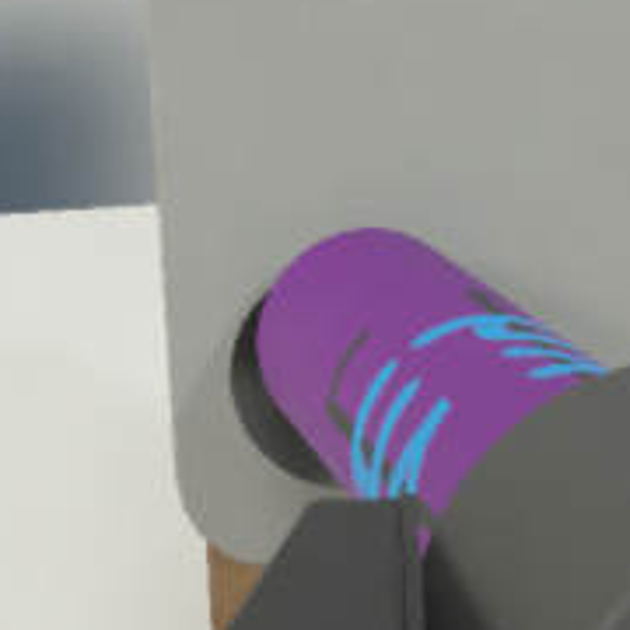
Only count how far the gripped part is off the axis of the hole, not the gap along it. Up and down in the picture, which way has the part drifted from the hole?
Up
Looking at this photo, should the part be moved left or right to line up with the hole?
It should be moved left.
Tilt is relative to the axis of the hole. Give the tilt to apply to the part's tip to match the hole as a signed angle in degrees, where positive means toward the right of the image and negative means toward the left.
+14°
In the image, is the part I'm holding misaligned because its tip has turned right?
No
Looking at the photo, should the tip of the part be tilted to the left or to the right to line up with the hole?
To the right.
